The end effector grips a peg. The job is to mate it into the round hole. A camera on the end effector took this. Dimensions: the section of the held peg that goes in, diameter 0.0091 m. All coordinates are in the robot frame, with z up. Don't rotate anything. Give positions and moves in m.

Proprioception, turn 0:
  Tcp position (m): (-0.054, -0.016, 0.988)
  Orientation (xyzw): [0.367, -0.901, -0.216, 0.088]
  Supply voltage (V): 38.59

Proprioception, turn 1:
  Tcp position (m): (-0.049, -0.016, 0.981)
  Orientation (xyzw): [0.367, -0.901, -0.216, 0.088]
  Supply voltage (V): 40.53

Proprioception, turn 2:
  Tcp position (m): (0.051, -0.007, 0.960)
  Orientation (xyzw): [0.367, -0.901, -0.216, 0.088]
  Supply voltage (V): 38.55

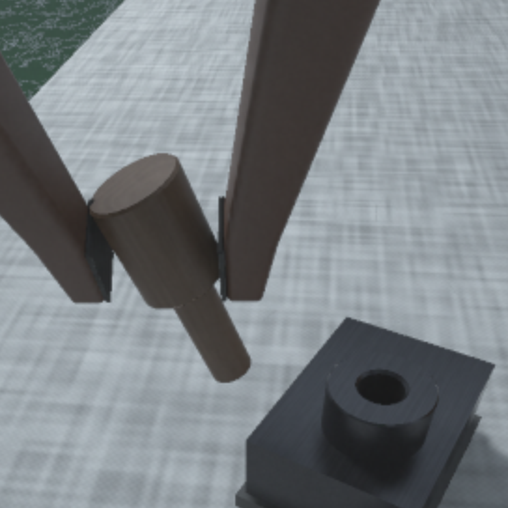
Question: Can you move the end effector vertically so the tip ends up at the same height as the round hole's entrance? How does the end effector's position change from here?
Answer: (0.000, 0.000, -0.004)
